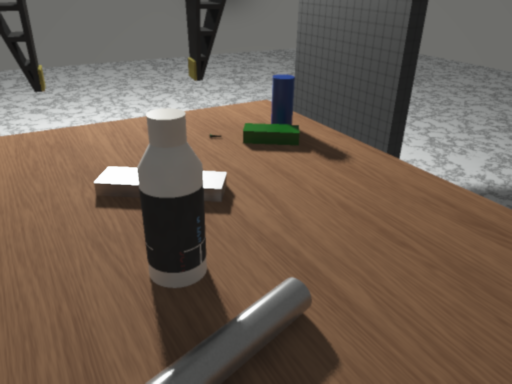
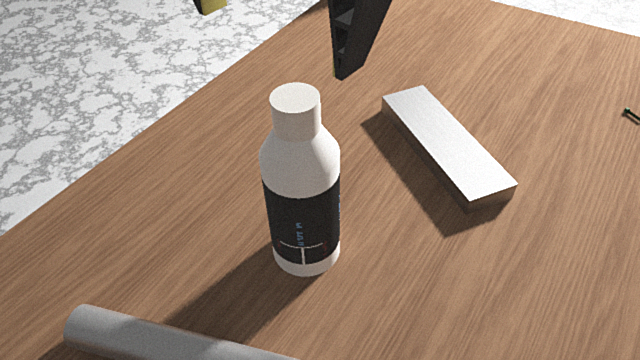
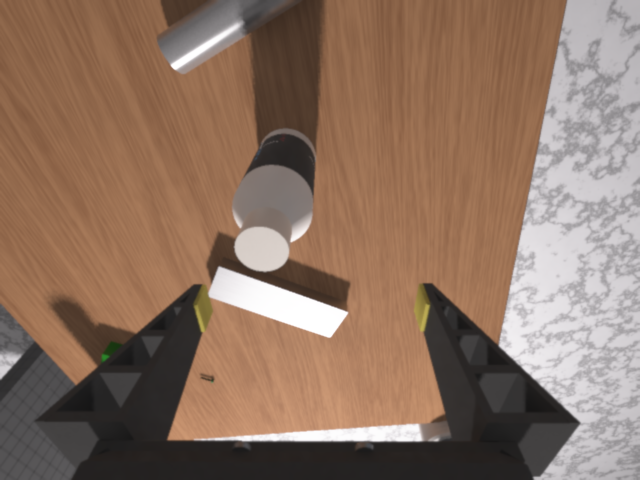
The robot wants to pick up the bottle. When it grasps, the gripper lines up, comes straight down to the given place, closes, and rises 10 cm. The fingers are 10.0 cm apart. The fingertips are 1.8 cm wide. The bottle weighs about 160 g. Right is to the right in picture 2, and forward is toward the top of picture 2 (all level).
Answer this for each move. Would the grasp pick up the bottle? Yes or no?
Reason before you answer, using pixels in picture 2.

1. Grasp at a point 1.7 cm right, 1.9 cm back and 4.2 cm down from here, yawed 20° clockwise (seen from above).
Open fingertips: (273, 76) and (351, 168)
Their height above the table: 11.8 cm
Way in: clear.
The fingers overlap it by 2.1 cm from their tips.
Width at the pads: 2.7 cm
Once gripped, the pads press on it about 5° from head-on.
Weight: about 160 g
Center of mass: (302, 194), 0.8 cm horizontally from the middle of where it's gripped
The pads can hold that.
Answer: Yes
